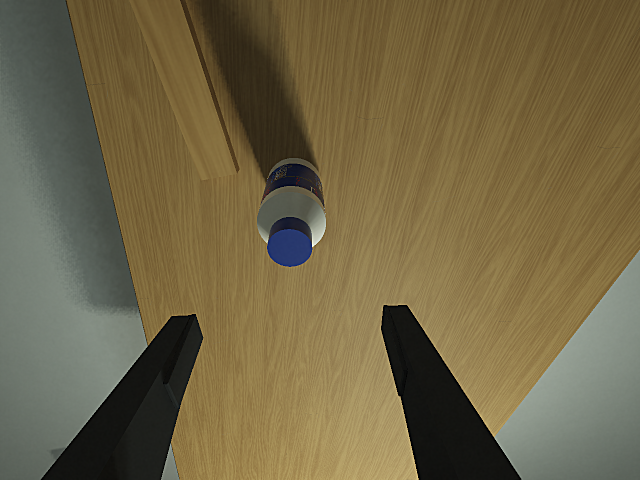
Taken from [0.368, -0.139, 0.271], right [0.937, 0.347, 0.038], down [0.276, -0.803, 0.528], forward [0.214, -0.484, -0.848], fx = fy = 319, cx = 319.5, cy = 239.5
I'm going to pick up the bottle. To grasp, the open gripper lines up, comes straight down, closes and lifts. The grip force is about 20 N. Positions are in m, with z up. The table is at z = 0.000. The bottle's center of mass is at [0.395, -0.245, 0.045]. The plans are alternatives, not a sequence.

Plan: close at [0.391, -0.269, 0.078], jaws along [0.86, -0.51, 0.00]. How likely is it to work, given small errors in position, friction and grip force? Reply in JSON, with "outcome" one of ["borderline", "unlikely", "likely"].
{"outcome": "unlikely"}

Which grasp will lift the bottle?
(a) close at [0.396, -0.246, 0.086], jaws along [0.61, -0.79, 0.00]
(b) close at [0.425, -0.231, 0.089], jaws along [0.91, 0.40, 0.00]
(a)

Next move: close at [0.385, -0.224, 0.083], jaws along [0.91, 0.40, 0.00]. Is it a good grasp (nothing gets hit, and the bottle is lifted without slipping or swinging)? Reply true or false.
false
